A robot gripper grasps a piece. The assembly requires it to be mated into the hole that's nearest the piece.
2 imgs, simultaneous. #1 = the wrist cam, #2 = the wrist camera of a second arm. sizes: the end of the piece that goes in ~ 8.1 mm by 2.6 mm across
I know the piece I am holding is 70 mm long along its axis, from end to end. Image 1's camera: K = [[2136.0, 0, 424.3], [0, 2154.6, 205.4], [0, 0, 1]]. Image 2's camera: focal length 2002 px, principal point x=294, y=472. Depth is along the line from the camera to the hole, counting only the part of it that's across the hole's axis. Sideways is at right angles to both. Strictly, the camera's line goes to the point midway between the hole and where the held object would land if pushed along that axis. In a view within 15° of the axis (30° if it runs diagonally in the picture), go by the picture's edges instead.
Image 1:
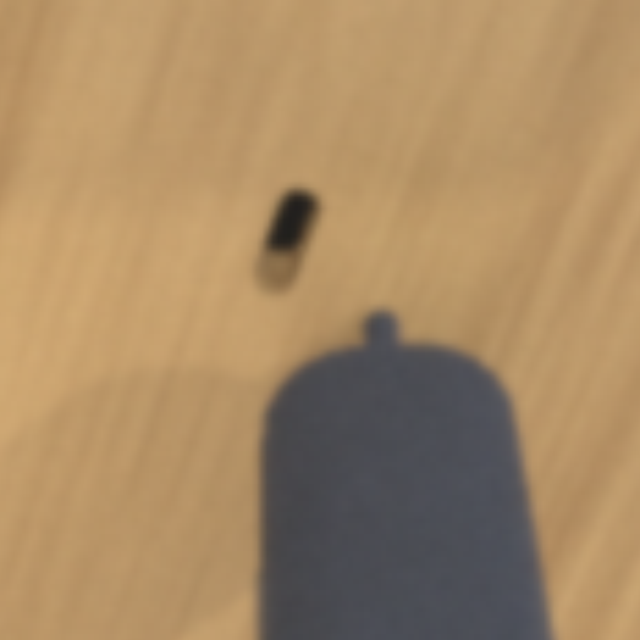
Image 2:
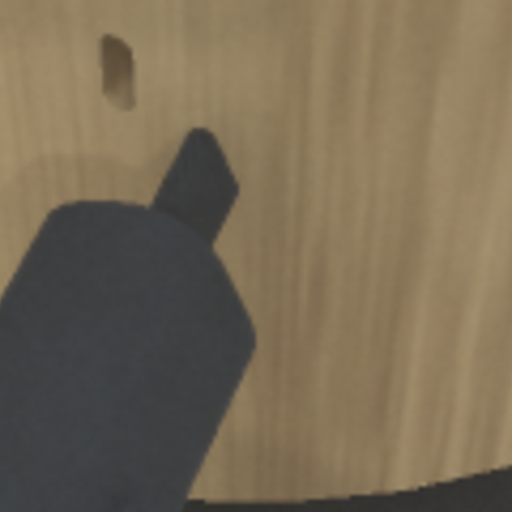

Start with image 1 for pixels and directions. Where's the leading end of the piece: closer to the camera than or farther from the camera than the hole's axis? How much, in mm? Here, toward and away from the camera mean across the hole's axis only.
Farther, 8 mm
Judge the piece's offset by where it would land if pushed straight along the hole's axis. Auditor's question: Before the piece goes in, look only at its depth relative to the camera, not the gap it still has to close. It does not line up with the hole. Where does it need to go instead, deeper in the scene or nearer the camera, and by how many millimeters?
Nearer the camera, 8 mm
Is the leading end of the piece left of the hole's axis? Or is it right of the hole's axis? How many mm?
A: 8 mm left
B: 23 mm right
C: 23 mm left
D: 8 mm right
D
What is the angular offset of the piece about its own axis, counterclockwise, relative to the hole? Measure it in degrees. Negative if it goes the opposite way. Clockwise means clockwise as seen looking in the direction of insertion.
21
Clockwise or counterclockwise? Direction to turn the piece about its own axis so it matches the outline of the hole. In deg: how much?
Clockwise, 21°
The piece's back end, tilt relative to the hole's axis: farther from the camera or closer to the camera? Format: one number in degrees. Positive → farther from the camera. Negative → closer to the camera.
1
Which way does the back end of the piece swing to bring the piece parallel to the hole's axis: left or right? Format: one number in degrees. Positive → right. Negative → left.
-5
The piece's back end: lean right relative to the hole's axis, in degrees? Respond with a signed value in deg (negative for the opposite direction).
5
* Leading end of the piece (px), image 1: x=382, y=357
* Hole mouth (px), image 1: x=286, y=242
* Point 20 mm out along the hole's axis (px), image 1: x=258, y=397
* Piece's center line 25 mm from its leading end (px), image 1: x=399, y=580
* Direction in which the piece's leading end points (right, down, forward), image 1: [-0.06, -0.46, 0.89]
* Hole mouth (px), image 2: x=117, y=73
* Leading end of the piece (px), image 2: x=214, y=161
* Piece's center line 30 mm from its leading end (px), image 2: x=71, y=440
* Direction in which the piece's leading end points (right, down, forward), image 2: [0.34, -0.78, 0.52]
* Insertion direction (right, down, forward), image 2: [0.42, -0.76, 0.50]
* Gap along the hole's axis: 0 mm
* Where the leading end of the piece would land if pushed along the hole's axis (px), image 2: x=216, y=158
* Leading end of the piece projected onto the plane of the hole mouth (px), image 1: x=382, y=354
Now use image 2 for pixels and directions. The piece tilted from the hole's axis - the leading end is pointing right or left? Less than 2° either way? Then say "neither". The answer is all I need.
Left
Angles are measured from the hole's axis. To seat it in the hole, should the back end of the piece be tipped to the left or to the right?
left
